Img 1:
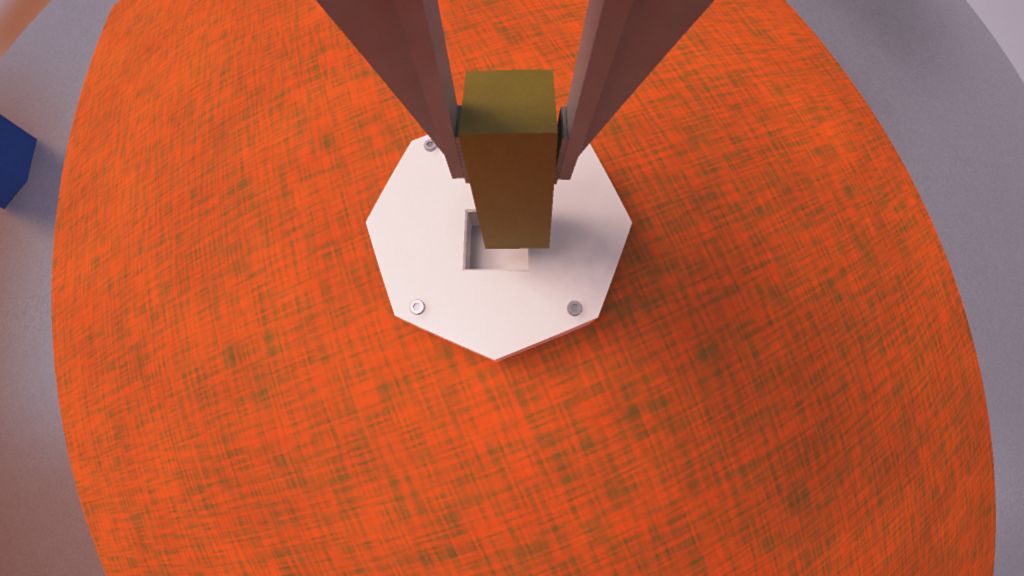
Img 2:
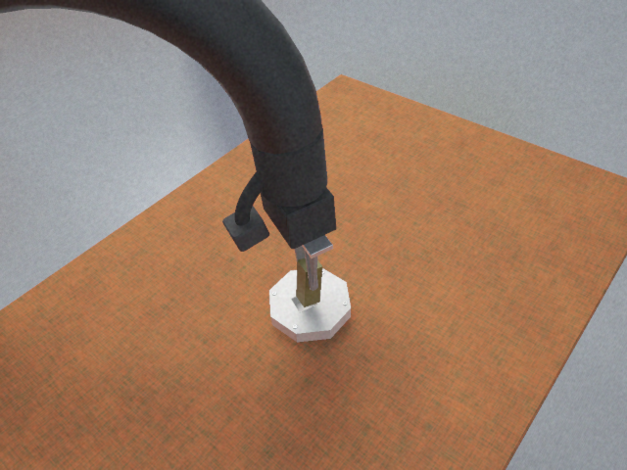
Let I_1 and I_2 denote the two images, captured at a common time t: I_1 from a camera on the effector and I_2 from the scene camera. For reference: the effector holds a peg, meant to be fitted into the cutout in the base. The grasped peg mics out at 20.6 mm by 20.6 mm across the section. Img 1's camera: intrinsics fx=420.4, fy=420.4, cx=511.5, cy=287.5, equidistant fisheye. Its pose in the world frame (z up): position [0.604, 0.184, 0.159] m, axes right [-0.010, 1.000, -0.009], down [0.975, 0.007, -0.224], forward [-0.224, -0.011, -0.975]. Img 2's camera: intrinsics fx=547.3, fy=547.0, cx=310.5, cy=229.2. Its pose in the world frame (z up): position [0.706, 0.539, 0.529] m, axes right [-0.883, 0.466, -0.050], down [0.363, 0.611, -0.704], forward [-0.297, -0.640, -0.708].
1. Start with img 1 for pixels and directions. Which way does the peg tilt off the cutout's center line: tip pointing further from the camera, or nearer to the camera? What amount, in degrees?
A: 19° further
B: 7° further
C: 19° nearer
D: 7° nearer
D

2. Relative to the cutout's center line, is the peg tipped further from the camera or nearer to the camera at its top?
further

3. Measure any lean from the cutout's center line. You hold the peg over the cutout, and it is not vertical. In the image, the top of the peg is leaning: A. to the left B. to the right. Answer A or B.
A

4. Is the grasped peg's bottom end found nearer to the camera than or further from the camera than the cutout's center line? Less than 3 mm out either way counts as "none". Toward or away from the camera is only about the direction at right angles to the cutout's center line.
none

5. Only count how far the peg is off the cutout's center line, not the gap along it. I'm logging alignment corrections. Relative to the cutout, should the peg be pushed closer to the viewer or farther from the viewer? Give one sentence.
It should be pushed closer to the viewer.
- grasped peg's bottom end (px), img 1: x=517, y=220
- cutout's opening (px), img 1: x=496, y=239
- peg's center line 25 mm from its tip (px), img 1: x=514, y=177
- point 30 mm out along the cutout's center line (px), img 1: x=492, y=204
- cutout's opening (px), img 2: x=303, y=301
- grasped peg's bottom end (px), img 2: x=307, y=298
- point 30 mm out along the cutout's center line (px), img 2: x=302, y=285
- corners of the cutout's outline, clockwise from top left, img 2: x=291, y=298, x=307, y=291, x=316, y=304, x=299, y=312
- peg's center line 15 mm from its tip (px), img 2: x=308, y=289
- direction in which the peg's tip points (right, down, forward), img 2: [-0.04, 0.77, 0.64]
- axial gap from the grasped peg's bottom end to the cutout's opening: 12 mm
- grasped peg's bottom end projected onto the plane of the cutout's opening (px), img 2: x=308, y=305
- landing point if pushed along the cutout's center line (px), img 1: x=517, y=233
